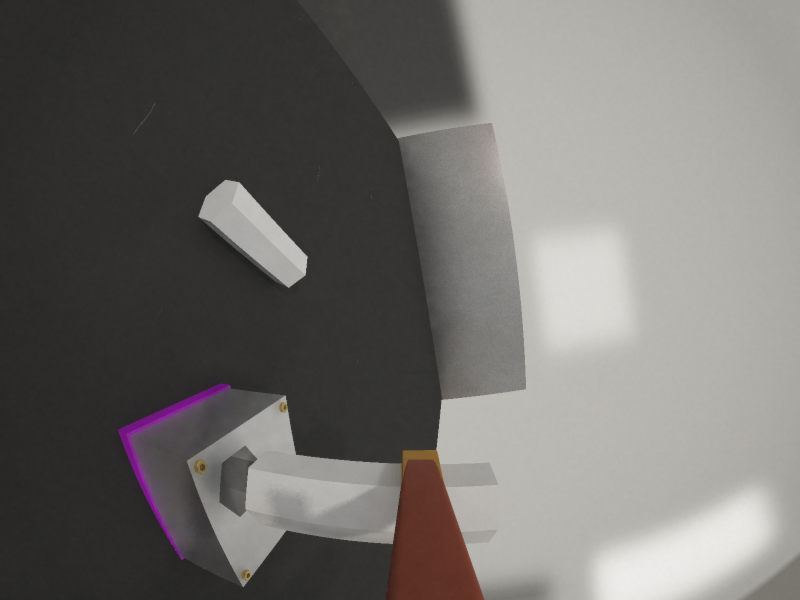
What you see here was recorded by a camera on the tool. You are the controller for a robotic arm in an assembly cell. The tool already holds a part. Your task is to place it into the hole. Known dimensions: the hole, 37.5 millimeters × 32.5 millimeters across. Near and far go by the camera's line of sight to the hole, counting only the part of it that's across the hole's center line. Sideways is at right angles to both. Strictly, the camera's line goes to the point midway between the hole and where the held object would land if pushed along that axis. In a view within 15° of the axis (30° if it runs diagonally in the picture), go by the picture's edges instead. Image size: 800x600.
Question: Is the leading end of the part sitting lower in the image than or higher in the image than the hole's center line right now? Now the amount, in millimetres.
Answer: 0.0 mm

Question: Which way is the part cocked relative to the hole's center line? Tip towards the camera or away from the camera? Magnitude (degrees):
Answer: Towards, 7.3 degrees

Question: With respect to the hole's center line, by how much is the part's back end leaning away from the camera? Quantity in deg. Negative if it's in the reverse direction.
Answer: 7.3

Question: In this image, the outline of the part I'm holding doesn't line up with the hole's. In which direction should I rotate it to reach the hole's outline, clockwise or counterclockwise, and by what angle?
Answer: Counterclockwise, 3.8°.

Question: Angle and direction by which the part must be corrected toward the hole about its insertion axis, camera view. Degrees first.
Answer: 3.8° counterclockwise

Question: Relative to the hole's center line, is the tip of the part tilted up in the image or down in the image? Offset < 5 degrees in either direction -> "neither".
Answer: neither

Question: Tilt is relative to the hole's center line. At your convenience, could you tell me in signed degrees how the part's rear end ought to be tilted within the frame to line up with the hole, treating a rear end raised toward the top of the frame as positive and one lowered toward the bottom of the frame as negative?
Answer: -2.9°
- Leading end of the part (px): x=263, y=487
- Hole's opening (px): x=242, y=481
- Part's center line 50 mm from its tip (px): x=368, y=502
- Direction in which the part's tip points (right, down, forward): [-1.00, -0.01, 0.05]
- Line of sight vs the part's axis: 64.1 degrees
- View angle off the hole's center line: 53.1 degrees
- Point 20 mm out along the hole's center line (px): x=275, y=491
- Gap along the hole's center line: 12.8 mm
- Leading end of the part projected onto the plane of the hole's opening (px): x=242, y=481
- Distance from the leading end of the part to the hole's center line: 0.1 mm
